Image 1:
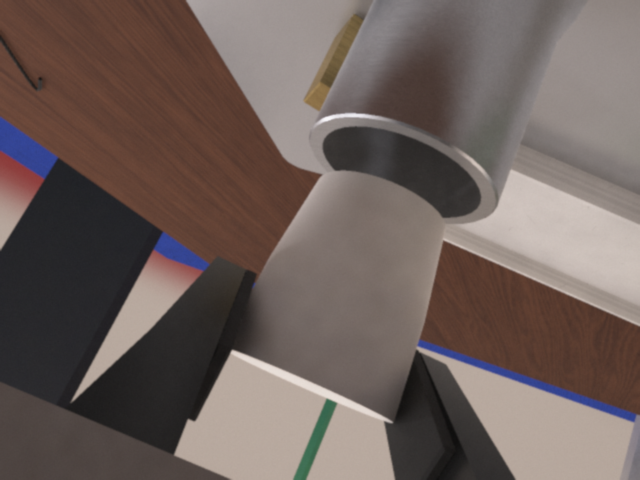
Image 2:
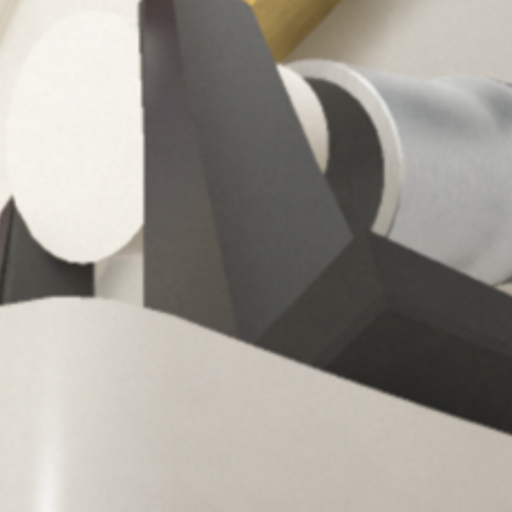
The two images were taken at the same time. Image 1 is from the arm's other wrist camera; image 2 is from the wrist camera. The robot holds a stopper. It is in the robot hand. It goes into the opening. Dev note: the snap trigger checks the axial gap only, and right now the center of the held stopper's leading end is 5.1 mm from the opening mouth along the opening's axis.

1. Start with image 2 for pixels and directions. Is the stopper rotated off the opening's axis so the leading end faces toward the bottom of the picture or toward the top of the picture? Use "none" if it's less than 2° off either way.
none
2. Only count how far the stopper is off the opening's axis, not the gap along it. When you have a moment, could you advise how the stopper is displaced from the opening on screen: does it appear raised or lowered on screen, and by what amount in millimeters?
Raised, 4.2 mm
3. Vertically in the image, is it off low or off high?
High
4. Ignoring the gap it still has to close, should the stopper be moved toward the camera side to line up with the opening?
Yes
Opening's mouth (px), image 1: [398, 176]
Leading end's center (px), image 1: [380, 208]
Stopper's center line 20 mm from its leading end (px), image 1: [343, 296]
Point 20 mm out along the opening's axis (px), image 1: [359, 267]
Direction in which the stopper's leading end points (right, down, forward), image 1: [0.39, -0.88, 0.28]
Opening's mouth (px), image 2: [301, 176]
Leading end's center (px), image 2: [259, 147]
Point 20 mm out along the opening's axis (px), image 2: [219, 171]
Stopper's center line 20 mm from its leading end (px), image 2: [173, 142]
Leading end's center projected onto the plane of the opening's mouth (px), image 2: [278, 149]
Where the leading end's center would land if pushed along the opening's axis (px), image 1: [389, 186]
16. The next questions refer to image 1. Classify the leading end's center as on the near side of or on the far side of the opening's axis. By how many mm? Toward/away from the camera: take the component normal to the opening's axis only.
6.6 mm to the far side
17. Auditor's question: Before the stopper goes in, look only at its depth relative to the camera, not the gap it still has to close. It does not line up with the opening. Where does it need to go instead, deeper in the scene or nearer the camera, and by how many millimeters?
Nearer the camera, 6.6 mm
